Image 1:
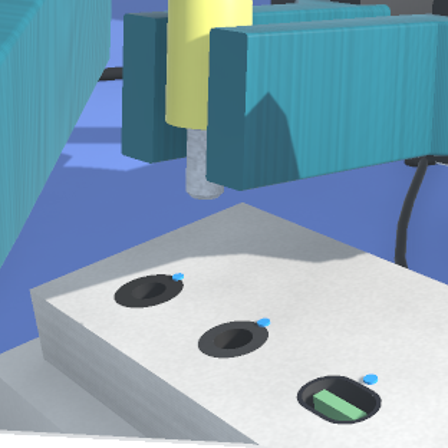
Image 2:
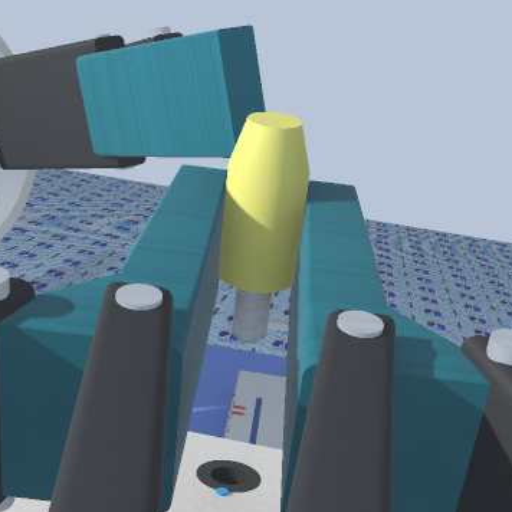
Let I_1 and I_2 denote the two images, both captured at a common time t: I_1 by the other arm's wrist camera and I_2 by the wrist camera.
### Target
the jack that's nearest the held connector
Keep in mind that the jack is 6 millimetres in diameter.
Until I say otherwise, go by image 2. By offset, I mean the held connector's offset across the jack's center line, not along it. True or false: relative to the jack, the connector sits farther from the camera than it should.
True
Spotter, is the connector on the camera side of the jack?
No
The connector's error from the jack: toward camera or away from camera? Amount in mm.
Away from camera, 1.3 mm.
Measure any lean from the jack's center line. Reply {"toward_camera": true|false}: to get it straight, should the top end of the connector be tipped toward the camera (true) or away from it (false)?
{"toward_camera": false}
